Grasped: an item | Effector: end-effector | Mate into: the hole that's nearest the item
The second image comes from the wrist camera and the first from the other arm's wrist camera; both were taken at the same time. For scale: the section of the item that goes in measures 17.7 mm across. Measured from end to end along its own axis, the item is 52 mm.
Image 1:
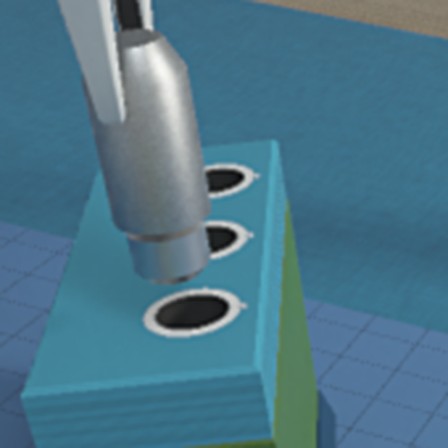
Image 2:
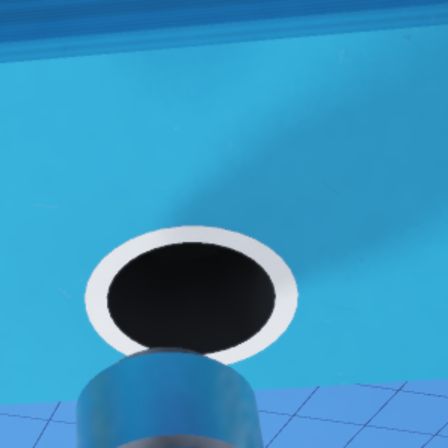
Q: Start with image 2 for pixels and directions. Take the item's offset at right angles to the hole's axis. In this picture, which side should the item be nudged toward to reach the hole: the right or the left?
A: It should be nudged toward the right.

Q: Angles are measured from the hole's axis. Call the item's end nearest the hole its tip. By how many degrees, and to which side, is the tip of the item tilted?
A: 1.9° to the left

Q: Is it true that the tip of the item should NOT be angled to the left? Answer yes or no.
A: yes

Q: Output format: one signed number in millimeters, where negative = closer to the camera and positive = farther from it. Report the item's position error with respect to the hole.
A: -1
